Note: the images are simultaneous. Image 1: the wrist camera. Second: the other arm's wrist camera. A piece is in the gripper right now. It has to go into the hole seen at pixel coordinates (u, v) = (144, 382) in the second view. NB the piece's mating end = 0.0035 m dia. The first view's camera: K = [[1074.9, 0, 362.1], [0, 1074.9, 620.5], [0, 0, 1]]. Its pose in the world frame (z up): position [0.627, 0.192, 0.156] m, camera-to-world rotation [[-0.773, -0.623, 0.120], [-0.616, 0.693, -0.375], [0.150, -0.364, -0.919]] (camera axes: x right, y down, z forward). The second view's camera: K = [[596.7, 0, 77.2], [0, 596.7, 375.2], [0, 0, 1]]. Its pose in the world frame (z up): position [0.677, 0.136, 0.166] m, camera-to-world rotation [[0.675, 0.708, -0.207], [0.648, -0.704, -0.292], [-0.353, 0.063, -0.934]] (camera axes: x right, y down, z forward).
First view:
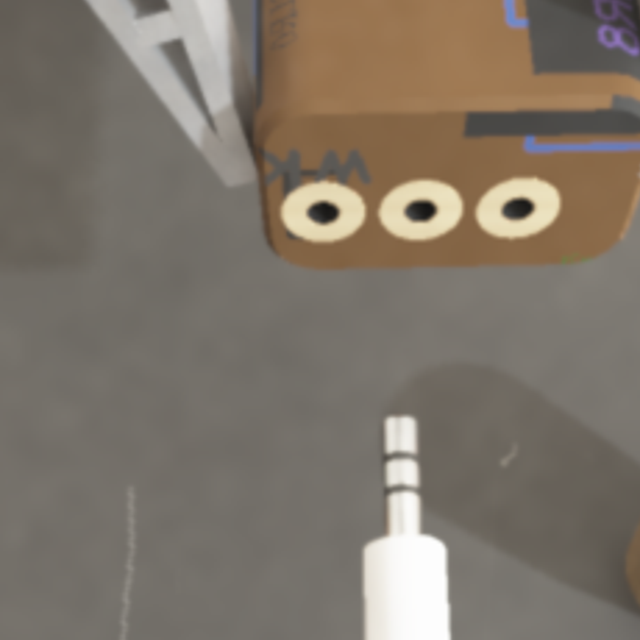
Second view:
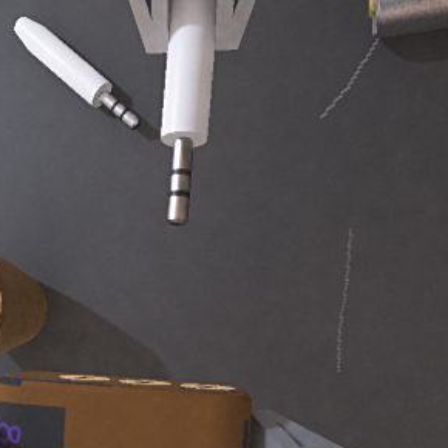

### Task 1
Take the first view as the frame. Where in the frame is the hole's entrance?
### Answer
[420, 210]
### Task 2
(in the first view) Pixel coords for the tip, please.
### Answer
[398, 420]
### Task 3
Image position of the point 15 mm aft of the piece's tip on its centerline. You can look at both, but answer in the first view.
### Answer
[404, 560]
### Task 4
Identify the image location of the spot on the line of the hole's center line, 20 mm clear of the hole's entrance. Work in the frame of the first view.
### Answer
[431, 366]
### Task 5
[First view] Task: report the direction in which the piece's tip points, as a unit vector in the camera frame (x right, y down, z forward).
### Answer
[-0.02, -0.95, 0.31]
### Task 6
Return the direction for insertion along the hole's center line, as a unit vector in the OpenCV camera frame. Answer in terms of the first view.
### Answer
[-0.03, -0.94, 0.35]
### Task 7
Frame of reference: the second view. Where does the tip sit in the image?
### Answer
[176, 224]
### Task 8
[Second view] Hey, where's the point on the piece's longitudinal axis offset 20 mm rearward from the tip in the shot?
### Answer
[186, 103]
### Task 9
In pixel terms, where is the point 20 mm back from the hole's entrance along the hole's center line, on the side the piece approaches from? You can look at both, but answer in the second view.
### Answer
[152, 266]
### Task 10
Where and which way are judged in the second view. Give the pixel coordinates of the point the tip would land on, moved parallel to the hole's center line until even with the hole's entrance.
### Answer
[166, 384]
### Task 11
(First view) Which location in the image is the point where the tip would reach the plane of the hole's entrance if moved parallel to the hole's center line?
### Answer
[387, 204]
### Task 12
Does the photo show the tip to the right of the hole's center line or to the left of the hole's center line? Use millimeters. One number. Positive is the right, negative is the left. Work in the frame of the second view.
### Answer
3.6
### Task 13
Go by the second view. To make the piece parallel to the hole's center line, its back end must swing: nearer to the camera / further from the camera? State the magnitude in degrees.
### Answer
3 deg nearer
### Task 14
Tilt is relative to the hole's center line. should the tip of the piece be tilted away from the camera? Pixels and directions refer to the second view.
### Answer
yes
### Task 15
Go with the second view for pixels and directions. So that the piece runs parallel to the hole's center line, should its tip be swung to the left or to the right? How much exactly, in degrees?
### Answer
1 deg right
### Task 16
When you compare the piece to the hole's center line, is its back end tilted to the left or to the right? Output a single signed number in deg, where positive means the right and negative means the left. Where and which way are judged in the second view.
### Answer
1
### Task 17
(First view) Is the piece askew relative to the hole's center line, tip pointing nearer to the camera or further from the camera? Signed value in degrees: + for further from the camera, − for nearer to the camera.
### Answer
-3
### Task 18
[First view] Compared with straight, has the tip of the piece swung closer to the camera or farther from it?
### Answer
closer
